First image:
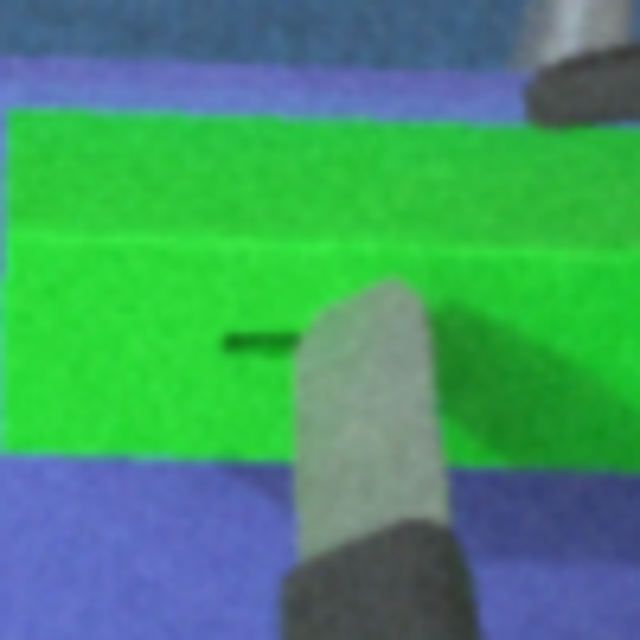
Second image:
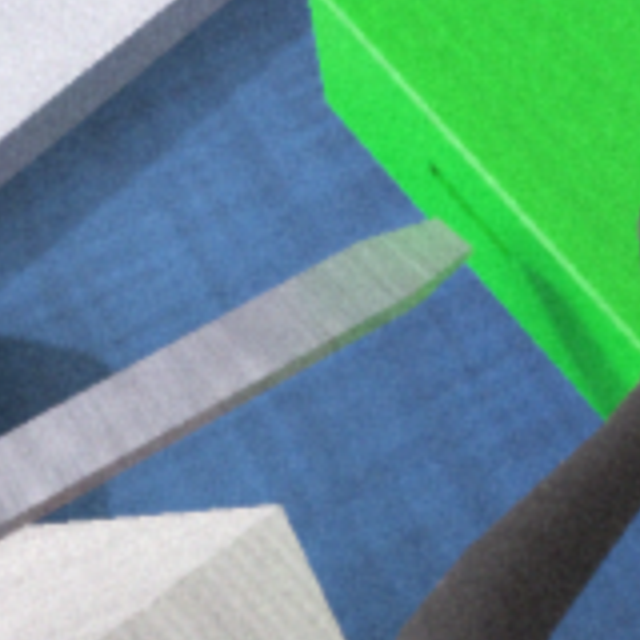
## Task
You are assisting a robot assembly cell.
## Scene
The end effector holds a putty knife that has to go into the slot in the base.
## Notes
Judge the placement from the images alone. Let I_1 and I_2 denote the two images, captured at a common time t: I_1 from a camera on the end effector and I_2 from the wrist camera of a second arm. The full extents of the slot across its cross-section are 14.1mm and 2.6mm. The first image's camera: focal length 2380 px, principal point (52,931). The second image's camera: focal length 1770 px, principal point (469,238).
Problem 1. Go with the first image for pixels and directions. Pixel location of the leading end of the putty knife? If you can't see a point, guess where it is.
(358,296)

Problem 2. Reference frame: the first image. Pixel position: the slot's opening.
(291,345)

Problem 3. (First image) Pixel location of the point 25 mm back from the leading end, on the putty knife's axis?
(365,415)

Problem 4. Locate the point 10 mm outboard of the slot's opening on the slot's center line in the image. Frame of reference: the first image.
(300,391)

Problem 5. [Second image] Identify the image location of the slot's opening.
(469,210)

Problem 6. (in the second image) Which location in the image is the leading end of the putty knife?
(455,235)

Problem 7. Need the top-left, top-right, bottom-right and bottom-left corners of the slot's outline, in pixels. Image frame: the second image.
(429,160), (510,250), (510,262), (430,172)

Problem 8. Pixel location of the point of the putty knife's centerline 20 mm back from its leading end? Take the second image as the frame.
(281,331)

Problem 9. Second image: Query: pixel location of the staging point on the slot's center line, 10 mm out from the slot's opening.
(393,261)

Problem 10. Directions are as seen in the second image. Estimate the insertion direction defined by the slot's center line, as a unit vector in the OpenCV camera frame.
[0.80, -0.54, 0.28]

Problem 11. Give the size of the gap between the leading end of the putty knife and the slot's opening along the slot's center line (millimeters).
5.5 mm

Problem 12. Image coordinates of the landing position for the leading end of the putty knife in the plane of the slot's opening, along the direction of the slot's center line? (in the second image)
(499,206)

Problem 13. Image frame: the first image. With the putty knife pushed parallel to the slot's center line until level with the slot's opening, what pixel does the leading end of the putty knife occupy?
(351,272)

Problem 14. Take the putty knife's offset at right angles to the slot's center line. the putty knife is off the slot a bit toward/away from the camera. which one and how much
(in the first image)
toward, 6.0 mm

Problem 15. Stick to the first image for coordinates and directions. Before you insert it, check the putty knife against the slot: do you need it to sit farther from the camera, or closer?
Farther

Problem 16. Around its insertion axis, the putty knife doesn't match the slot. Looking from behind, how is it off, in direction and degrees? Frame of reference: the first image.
Counter-clockwise by 31°

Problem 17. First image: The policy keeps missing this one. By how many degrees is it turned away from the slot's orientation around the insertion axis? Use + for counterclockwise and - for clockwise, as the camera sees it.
31°

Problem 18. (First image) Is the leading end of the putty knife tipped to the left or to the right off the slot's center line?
Right

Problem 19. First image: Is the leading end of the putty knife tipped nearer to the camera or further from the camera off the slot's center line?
Further

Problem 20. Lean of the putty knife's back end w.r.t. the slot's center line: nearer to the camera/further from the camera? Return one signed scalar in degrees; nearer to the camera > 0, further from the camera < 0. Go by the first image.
2

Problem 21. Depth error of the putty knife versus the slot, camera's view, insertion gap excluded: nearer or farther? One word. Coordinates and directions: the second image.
nearer

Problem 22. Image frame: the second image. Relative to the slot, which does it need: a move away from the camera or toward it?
away
